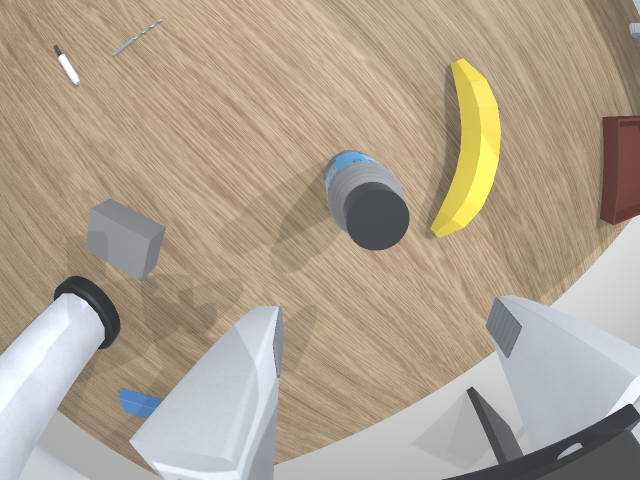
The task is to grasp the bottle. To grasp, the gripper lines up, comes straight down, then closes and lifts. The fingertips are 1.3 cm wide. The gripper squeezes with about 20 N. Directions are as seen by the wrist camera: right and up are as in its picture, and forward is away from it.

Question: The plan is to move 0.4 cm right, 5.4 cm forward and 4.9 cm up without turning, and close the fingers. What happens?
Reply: It's held firmly, and lifts cleanly.
